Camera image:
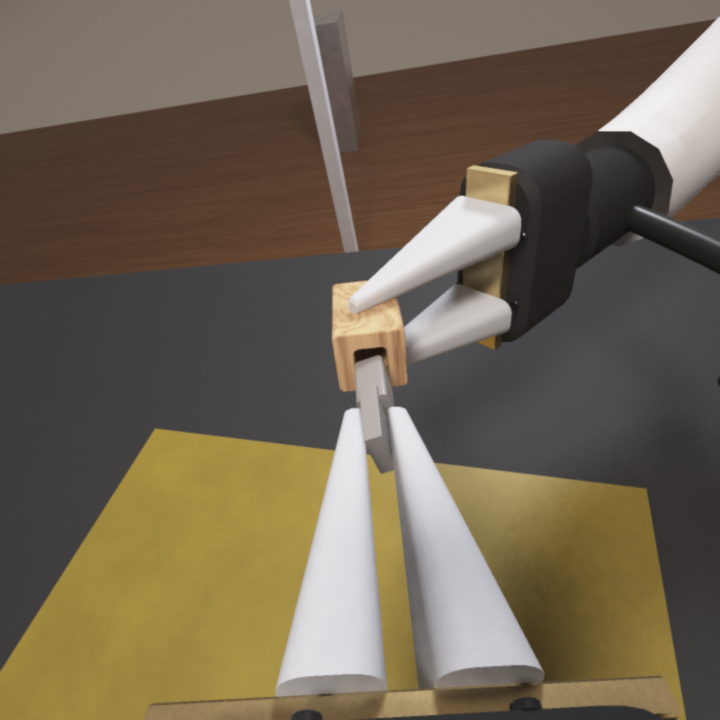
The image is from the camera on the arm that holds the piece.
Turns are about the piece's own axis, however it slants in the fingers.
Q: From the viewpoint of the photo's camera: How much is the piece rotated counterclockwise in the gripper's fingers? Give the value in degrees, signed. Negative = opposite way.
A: 21
